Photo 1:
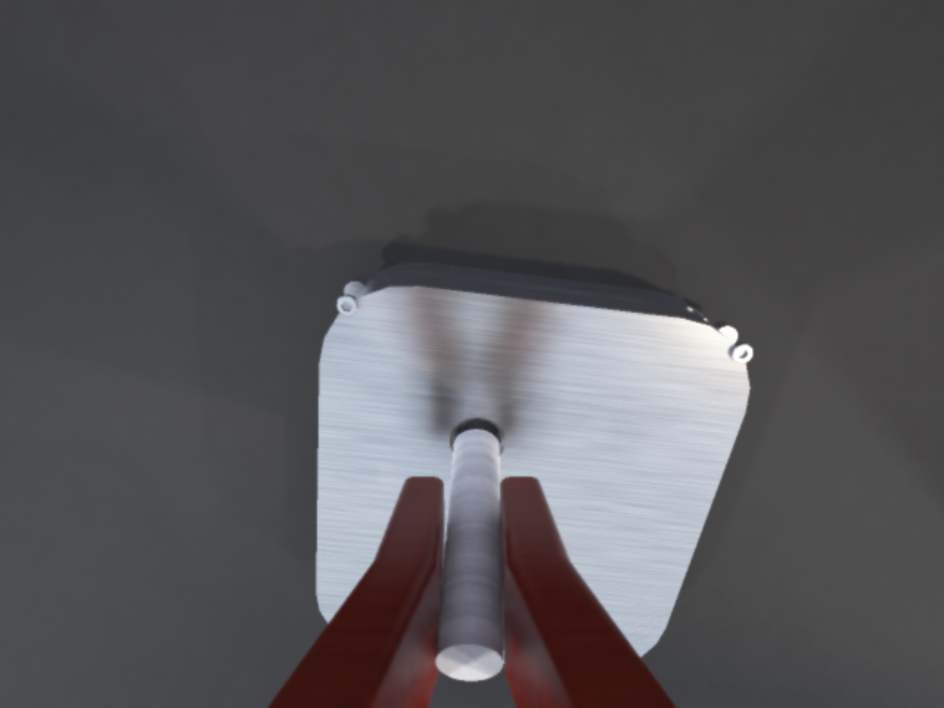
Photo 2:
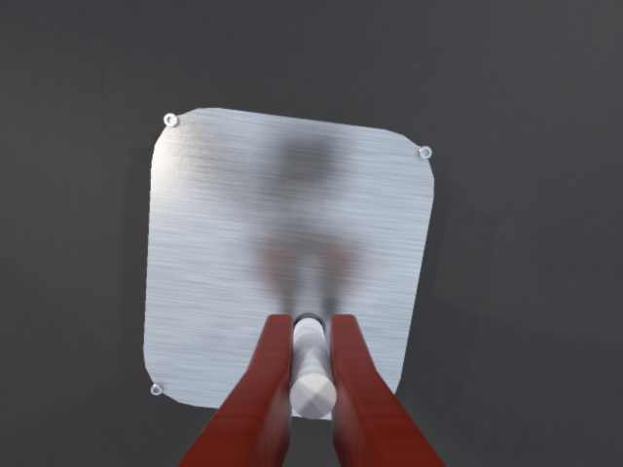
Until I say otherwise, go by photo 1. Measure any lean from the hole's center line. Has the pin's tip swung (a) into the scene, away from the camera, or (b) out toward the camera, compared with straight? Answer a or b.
b
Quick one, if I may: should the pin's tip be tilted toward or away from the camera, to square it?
Away
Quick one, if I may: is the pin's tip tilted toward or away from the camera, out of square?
Toward
